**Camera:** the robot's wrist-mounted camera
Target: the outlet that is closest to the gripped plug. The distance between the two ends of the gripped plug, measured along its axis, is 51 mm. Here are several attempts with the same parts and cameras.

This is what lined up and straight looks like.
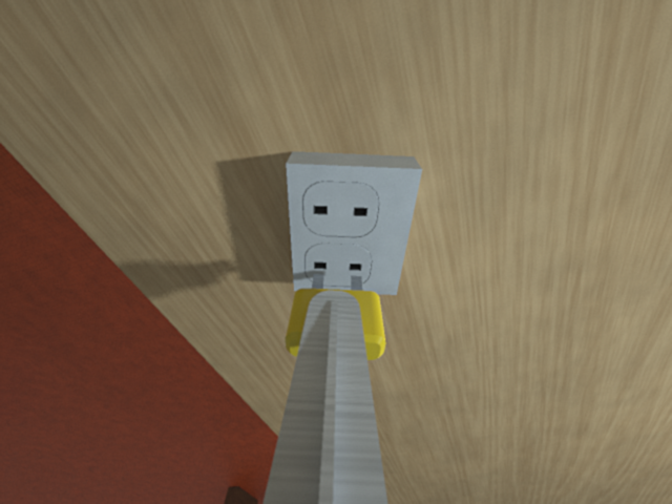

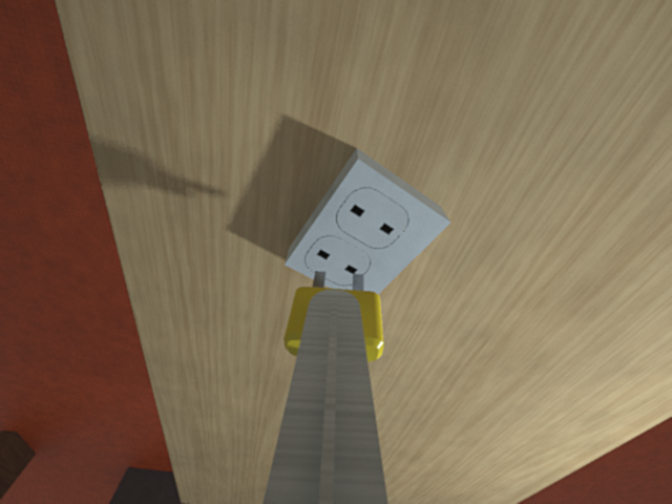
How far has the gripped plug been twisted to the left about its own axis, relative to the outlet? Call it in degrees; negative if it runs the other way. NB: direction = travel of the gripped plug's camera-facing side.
31

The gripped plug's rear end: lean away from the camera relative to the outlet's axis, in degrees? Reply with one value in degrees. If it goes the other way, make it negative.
3

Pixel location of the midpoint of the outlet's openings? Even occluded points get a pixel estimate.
(337, 262)
